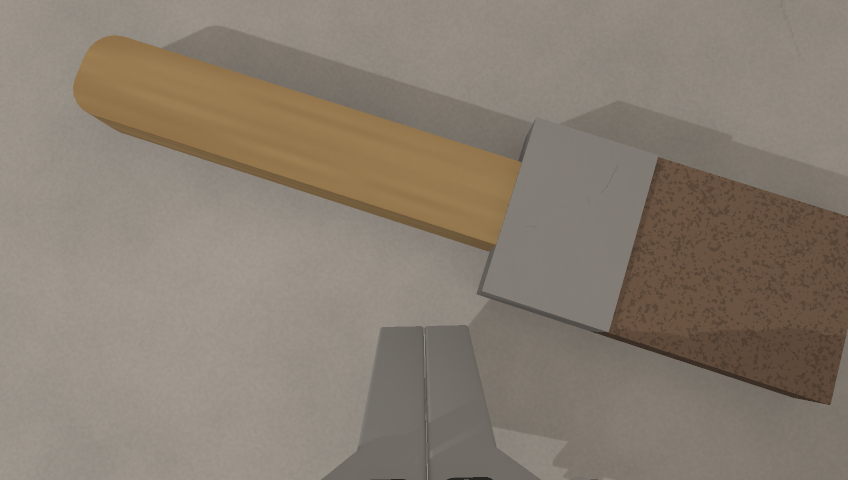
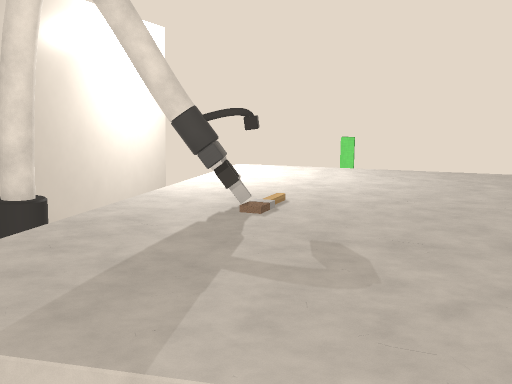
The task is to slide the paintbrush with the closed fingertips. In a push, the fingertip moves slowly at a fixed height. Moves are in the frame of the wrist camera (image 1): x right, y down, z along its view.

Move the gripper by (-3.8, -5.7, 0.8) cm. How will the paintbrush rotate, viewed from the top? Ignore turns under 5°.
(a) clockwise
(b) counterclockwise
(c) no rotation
a
